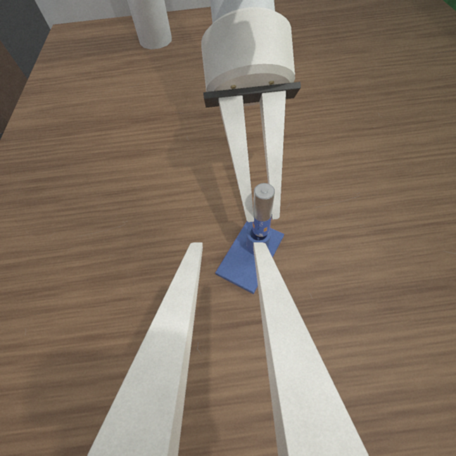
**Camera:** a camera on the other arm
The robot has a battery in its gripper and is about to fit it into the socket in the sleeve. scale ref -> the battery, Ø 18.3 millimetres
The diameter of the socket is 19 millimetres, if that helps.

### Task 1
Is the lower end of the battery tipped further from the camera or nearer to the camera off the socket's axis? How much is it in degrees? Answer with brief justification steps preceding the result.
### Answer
If it were straight, the battery would be seen about 30° from end-on
It's seen about 32° from end-on
Its back end leans 32 - 30 = 2° further from the camera, so its lower end points nearer to the camera
Answer: Nearer, 2°
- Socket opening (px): (258, 232)
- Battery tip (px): (260, 229)
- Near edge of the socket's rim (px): (257, 240)
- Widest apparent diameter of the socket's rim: 17 px
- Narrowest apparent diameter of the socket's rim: 15 px
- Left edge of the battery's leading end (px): (252, 228)
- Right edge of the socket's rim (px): (267, 233)
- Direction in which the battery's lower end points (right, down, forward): [0.05, 0.53, 0.85]
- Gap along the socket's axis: 10.3 mm
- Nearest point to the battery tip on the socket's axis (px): (259, 228)
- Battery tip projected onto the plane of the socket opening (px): (260, 234)
